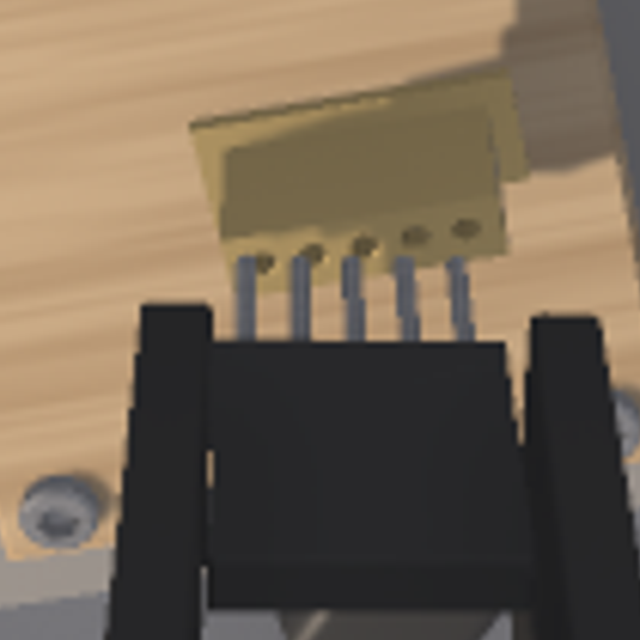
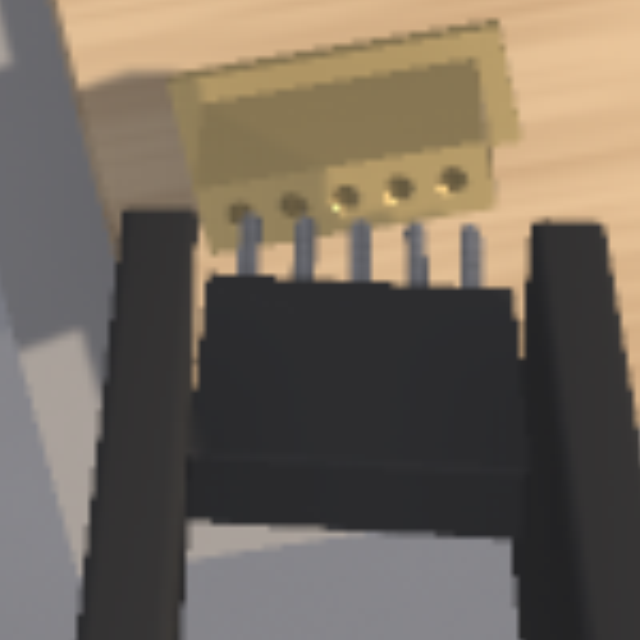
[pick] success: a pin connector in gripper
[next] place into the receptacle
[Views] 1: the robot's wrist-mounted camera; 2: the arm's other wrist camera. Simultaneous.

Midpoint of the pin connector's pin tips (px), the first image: [351, 263]
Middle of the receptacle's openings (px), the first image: [364, 248]
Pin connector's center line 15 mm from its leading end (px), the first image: [361, 440]
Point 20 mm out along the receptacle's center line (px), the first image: [373, 473]
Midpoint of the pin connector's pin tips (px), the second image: [360, 228]
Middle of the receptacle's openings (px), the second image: [345, 199]
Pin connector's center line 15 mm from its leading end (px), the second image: [357, 375]
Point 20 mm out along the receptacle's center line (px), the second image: [346, 411]
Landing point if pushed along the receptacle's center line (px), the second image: [360, 207]
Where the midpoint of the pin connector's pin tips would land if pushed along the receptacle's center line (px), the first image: [350, 240]
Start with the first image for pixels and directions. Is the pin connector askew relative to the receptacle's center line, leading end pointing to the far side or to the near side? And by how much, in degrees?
3.0° to the near side
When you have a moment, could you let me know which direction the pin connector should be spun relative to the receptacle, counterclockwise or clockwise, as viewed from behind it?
Counterclockwise
